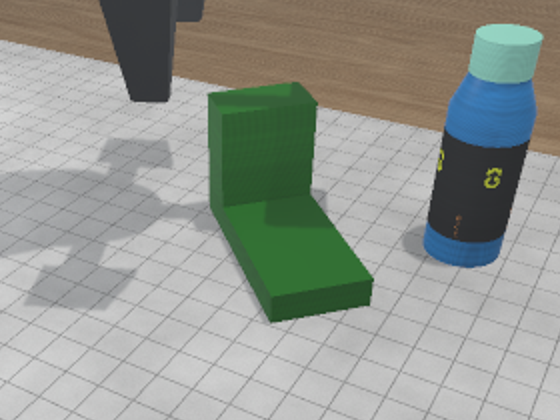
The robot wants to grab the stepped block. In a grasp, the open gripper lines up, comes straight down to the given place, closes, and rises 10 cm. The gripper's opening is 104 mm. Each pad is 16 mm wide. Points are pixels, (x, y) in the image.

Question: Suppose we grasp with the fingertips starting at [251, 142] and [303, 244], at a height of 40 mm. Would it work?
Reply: No
